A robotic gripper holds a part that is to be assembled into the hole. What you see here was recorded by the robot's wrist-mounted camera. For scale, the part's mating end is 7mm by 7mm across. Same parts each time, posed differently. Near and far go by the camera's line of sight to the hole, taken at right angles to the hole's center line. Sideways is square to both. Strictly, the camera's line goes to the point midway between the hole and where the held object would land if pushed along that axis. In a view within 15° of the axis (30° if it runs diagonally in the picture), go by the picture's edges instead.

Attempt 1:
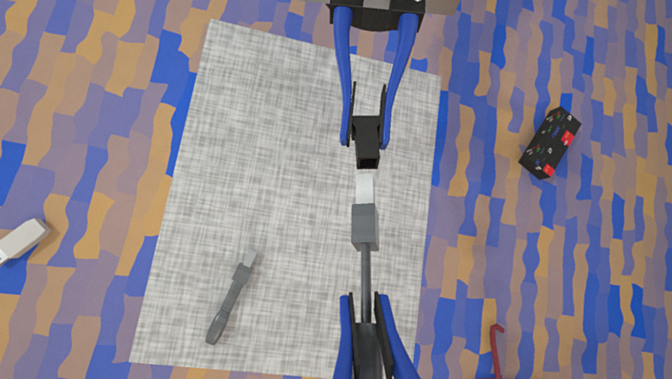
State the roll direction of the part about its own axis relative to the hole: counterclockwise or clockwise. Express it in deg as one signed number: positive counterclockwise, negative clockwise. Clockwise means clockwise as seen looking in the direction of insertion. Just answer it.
+13
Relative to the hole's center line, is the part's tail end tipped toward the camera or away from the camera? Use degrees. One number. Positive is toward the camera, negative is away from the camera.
-5
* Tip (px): (365, 176)
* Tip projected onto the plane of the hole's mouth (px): (364, 160)
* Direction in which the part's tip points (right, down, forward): [0.03, -0.91, 0.41]
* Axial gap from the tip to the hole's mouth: 8.6 mm

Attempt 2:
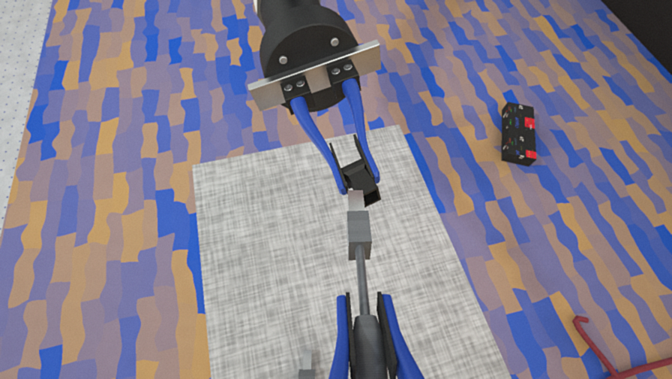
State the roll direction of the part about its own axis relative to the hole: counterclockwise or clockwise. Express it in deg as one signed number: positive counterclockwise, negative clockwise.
-14
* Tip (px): (354, 194)
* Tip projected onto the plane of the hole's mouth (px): (352, 191)
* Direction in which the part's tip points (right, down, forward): [-0.03, -0.74, 0.67]
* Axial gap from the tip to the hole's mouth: 2.3 mm

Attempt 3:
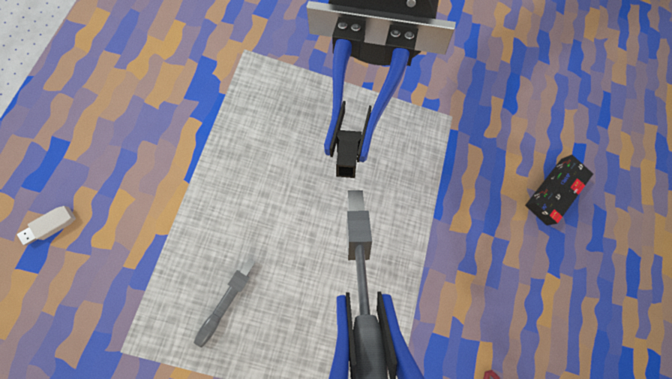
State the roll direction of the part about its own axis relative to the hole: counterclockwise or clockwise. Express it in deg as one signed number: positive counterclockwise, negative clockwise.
0
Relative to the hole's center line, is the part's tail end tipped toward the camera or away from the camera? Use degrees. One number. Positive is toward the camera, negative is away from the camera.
+7
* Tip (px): (354, 194)
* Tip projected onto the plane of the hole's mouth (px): (356, 172)
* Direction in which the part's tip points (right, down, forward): [-0.03, -0.74, 0.67]
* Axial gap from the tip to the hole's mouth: 13.7 mm

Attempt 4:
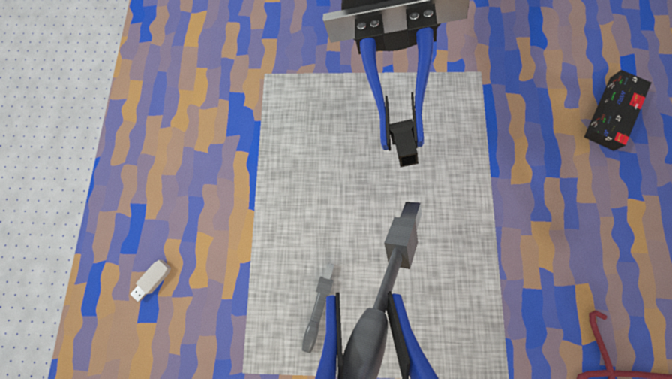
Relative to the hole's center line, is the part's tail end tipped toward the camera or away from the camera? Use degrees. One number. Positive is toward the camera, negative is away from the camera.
+22
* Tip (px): (413, 207)
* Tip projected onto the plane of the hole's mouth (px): (403, 159)
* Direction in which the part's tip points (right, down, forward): [0.39, -0.62, 0.68]
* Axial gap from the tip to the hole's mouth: 28.5 mm

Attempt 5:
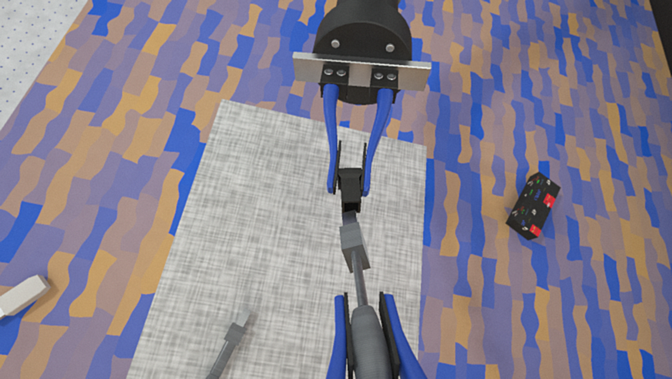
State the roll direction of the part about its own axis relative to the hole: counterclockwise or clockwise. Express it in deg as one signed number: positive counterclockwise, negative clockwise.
+16
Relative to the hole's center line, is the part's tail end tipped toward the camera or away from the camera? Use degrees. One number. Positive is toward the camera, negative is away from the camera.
+17
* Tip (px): (350, 216)
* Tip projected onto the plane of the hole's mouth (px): (349, 208)
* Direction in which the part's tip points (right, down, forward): [-0.05, -0.51, 0.86]
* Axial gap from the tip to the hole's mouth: 5.2 mm

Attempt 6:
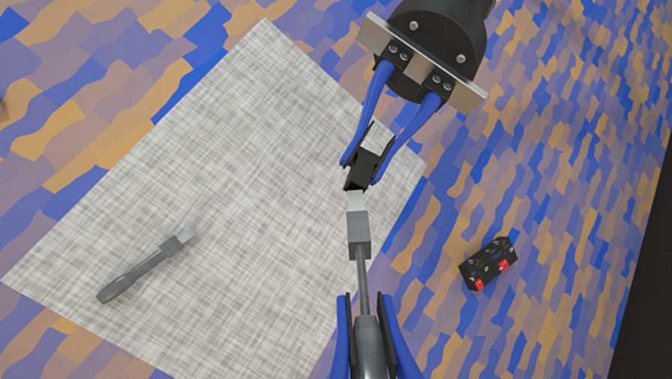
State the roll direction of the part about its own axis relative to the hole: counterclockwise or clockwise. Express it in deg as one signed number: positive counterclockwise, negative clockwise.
+27
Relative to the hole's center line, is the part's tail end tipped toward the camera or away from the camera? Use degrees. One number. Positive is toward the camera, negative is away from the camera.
+4
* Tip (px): (355, 194)
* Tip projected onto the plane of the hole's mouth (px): (358, 185)
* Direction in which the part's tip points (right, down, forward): [-0.03, -0.74, 0.67]
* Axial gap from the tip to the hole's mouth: 6.3 mm

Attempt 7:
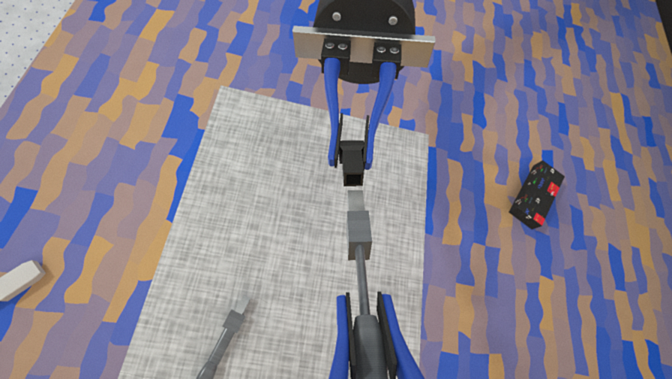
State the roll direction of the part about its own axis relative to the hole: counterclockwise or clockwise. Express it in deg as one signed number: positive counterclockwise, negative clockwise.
0
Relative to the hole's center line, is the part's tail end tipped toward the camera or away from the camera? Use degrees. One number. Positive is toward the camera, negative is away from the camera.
0
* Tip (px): (354, 194)
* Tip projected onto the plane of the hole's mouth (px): (353, 179)
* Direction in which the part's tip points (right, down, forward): [-0.03, -0.74, 0.67]
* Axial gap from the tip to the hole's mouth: 9.9 mm

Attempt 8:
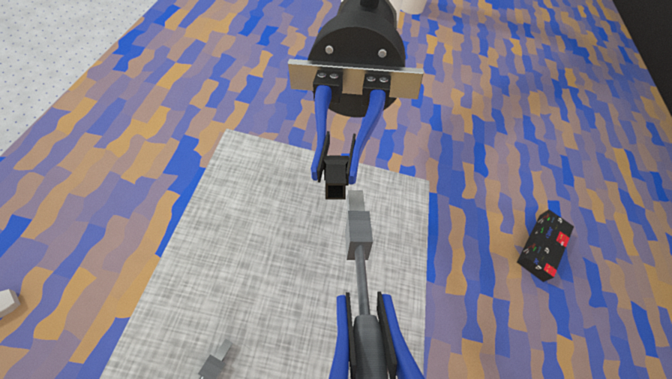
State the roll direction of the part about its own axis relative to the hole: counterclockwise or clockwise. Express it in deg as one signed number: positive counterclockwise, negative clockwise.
-4
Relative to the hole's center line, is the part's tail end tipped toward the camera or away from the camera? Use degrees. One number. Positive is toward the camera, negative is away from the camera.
-11
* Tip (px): (354, 194)
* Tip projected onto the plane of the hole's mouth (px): (354, 193)
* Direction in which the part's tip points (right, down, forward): [-0.03, -0.74, 0.67]
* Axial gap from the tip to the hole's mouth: 1.0 mm
